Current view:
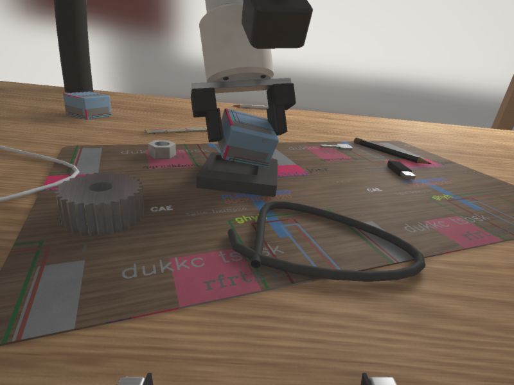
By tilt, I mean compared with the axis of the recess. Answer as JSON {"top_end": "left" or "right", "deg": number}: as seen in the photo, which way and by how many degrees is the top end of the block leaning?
{"top_end": "right", "deg": 14}

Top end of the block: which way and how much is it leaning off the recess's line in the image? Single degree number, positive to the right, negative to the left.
14°

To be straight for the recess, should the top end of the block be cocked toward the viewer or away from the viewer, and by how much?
Away from the viewer, 9°

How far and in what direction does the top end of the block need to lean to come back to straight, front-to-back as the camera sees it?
9° away from the camera

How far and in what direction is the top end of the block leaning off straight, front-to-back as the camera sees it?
9° toward the camera

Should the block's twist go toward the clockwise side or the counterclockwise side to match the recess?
clockwise

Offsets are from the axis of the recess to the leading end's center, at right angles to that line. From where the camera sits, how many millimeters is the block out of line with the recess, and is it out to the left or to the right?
4.8 mm, to the right

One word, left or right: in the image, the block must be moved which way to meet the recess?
left

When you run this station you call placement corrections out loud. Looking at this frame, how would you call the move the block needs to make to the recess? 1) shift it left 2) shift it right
1
